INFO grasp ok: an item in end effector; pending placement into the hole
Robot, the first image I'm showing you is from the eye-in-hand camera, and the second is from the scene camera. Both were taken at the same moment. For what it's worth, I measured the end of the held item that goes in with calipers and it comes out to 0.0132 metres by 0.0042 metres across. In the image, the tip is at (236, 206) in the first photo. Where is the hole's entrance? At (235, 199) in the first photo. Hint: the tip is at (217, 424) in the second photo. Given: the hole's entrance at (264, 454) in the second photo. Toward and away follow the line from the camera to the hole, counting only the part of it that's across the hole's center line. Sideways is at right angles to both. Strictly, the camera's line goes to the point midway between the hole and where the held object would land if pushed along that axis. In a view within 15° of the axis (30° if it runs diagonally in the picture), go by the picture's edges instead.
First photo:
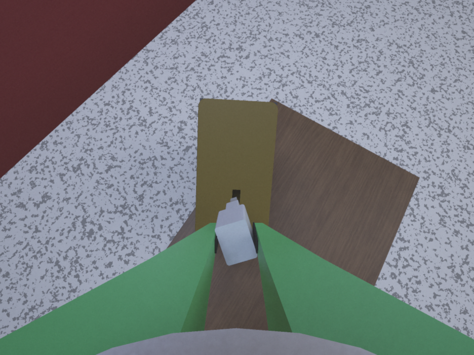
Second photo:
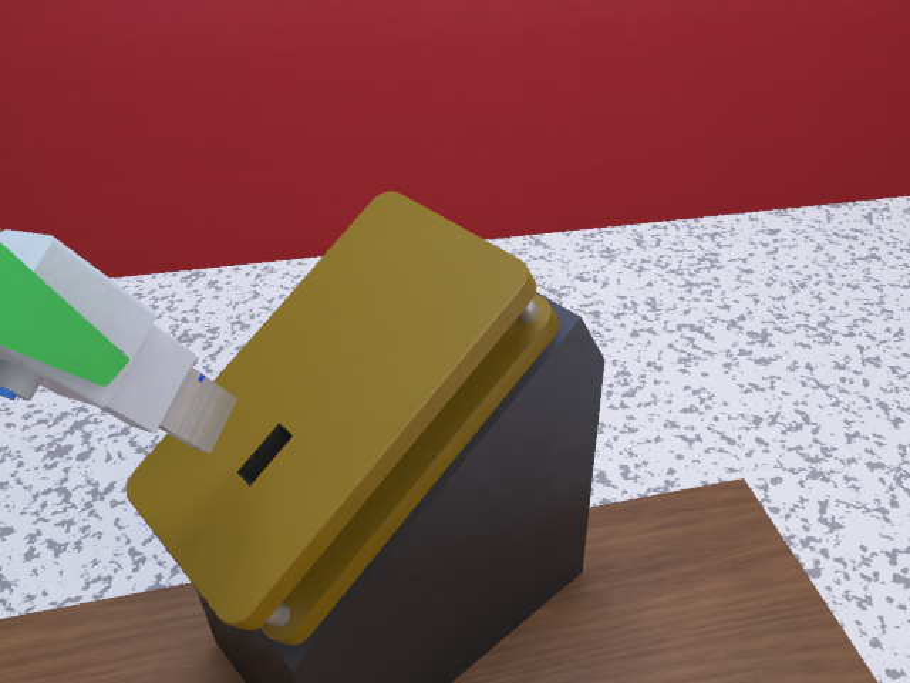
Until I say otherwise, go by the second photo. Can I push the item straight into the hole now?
Not yet. Roll the item 21 degrees clockwise, as seen from its tail end. Then slide it straight in.
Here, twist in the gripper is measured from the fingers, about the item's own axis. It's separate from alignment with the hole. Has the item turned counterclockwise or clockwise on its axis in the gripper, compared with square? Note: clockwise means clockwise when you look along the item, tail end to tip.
counterclockwise
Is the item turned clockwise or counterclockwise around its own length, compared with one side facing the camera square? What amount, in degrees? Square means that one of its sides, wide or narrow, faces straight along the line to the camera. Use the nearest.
counterclockwise, 12 degrees
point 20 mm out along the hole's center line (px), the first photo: (235, 207)
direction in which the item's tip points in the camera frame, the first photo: [0.00, -0.19, 0.98]
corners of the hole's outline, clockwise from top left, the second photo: (279, 422), (293, 435), (249, 486), (236, 472)
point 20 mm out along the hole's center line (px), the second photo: (211, 420)
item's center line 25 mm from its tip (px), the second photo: (137, 373)
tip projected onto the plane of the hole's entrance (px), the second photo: (265, 455)
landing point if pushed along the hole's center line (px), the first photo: (236, 199)
